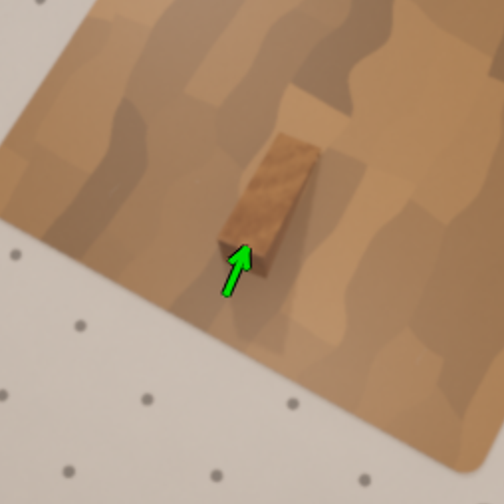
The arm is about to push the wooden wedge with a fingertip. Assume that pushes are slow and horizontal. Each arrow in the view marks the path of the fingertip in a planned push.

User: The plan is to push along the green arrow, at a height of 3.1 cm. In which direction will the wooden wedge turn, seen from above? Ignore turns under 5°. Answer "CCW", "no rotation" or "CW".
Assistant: no rotation
